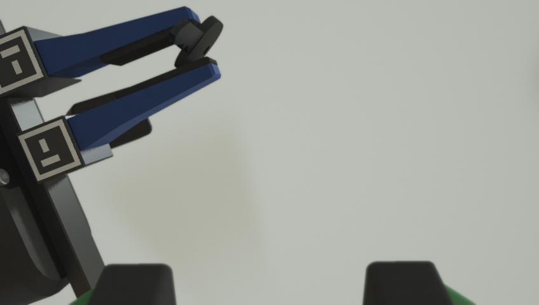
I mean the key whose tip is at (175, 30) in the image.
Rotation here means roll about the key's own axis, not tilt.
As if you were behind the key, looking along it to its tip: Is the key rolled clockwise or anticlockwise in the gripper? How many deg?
Clockwise, 31 deg

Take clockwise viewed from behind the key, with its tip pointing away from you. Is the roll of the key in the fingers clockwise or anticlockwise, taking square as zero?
Clockwise

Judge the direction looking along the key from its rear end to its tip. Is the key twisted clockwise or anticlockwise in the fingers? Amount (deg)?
Clockwise, 31 deg
